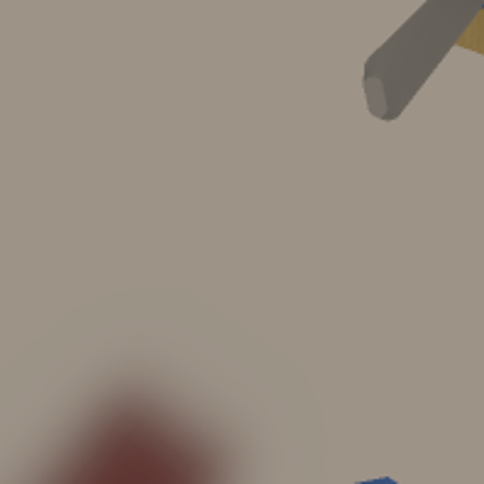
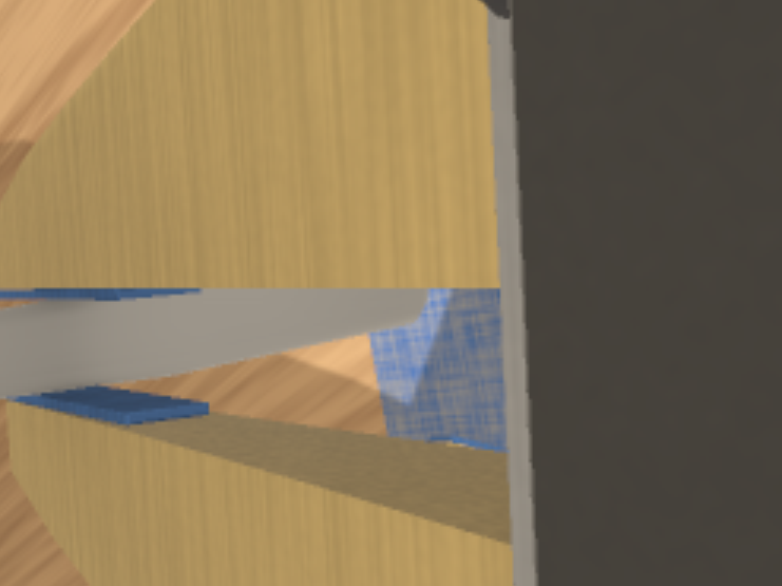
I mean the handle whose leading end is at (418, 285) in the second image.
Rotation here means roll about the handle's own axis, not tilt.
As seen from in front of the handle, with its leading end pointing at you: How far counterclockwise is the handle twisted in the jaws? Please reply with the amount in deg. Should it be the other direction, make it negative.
8

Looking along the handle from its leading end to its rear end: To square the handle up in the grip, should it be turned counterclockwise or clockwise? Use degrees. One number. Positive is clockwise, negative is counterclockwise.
8

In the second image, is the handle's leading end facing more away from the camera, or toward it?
away

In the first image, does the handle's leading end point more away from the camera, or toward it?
toward
